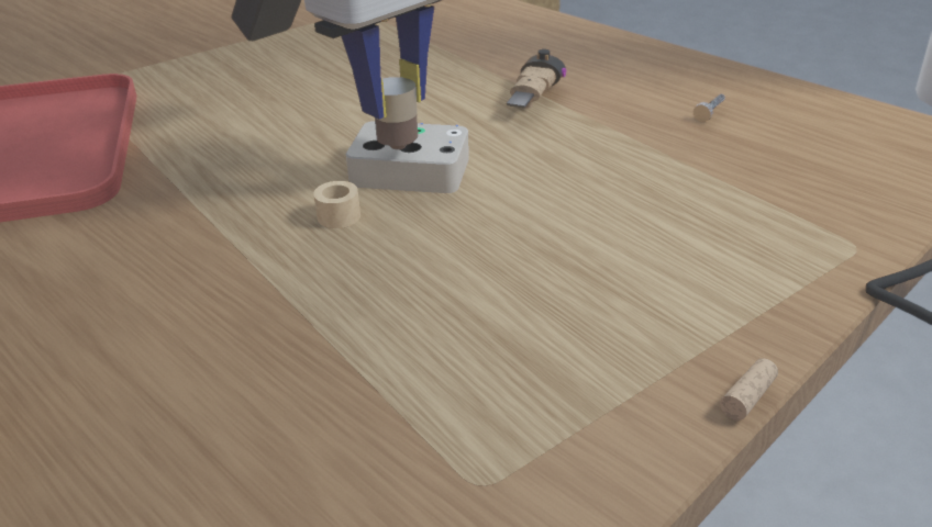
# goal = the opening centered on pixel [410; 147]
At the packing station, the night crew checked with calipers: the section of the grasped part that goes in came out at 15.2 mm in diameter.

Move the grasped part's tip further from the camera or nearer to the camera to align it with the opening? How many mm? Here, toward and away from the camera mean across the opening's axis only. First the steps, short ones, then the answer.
Tip at (398, 146), opening at (410, 147)
Gap along the axis ≈ 5.7 mm
Pushed straight in, it lands at (398, 153)
Its miss has a component of 5.6 px nearer to the camera
Scale that way ≈ 0.7 px/mm
Offset = 5.6 / 0.7 = 8.0 mm
So: Further, 8.0 mm
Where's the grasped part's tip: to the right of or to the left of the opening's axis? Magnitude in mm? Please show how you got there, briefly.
Tip at (398, 146), opening at (410, 147)
Gap along the axis ≈ 5.7 mm
Pushed straight in, it lands at (398, 153)
Its miss has a component of 12.1 px to the left
Scale that way ≈ 1.51 px/mm
Offset = 12.1 / 1.51 = 8.0 mm
So: Left, 8.0 mm
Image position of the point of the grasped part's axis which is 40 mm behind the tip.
(393, 89)
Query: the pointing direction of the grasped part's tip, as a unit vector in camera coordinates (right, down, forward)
[0.02, 0.82, 0.58]
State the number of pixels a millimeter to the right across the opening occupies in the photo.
1.5
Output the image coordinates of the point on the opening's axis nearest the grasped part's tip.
(409, 139)
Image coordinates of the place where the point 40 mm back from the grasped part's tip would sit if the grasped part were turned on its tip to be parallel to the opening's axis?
(393, 89)
